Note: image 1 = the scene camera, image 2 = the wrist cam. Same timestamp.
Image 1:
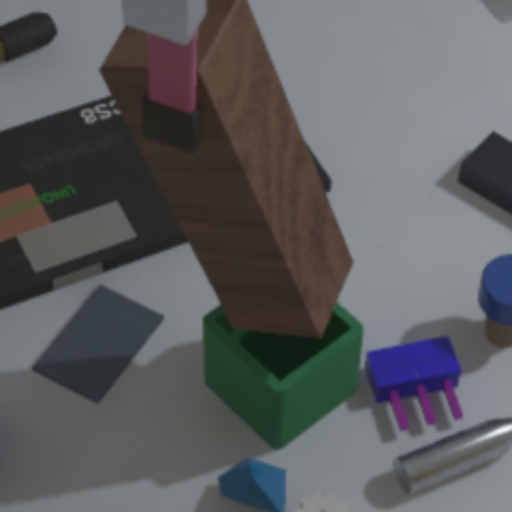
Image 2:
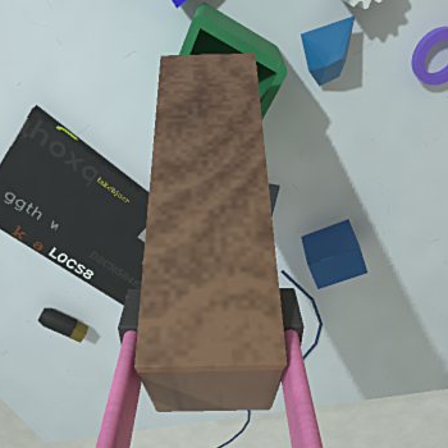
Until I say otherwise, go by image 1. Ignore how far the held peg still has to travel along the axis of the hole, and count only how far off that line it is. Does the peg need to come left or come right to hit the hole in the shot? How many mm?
Left, 4 mm
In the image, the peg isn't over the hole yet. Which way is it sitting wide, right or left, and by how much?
Right, 4 mm
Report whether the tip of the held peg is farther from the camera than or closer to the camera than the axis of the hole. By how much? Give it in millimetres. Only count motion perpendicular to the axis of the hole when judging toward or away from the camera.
4 mm farther
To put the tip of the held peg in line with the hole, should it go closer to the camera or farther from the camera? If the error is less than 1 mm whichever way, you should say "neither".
Closer
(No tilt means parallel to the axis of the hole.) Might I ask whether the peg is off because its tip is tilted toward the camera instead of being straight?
Yes
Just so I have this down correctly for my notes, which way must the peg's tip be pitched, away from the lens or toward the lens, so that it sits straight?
Away
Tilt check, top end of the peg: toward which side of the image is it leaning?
Left
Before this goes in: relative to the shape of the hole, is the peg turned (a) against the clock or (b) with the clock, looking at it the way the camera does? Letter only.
a
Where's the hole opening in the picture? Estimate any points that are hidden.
(283, 324)
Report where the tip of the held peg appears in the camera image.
(294, 296)
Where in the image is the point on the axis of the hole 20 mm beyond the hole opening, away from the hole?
(284, 294)
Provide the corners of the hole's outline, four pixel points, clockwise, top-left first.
(214, 319), (286, 269), (352, 328), (279, 381)
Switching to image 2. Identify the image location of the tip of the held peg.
(209, 96)
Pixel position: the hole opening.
(220, 93)
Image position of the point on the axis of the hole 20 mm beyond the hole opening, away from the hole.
(219, 106)
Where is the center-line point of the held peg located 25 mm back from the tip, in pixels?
(209, 133)
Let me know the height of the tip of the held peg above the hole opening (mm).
14
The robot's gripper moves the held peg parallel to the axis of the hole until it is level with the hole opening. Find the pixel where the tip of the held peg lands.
(210, 88)
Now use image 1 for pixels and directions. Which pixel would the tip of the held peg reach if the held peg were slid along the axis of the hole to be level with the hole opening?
(293, 317)
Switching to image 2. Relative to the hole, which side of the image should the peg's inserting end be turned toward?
Right
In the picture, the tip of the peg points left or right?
left
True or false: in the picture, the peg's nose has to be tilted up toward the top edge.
False
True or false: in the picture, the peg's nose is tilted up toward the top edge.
True
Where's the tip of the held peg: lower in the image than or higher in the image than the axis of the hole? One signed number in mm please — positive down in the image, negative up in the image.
-2
